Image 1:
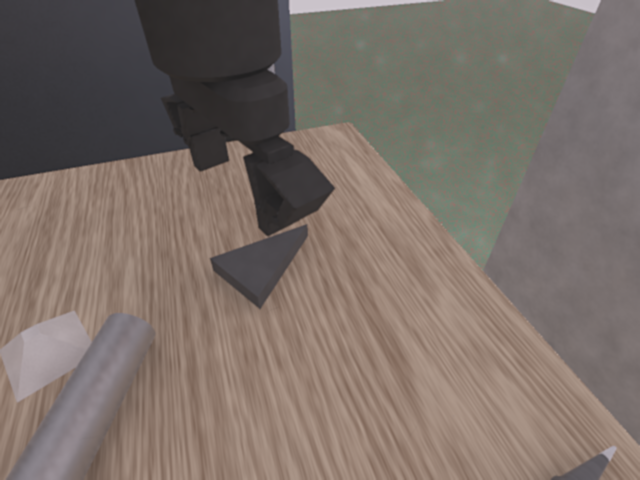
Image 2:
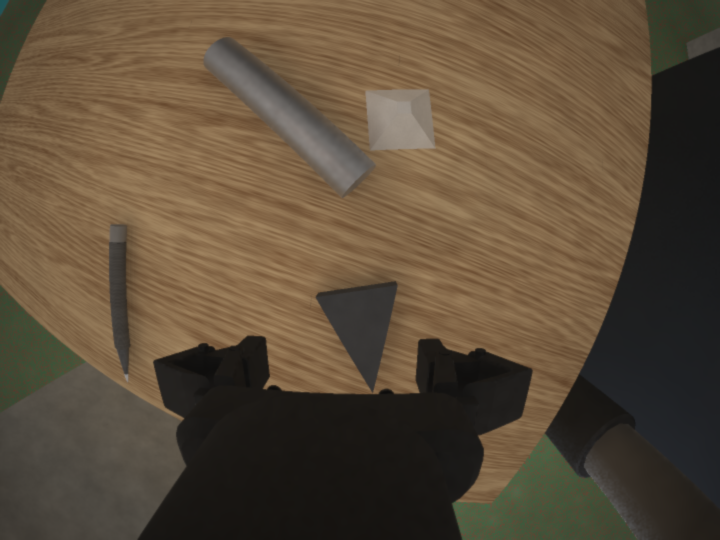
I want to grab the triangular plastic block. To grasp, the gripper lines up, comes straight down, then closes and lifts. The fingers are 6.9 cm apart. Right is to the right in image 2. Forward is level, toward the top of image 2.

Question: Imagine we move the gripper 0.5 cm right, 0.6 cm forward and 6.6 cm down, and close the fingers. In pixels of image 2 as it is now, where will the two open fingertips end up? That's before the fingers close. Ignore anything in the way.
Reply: [303, 308] and [408, 309]

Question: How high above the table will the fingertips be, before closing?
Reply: 1.9 cm

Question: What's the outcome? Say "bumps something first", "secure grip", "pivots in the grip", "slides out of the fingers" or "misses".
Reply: misses
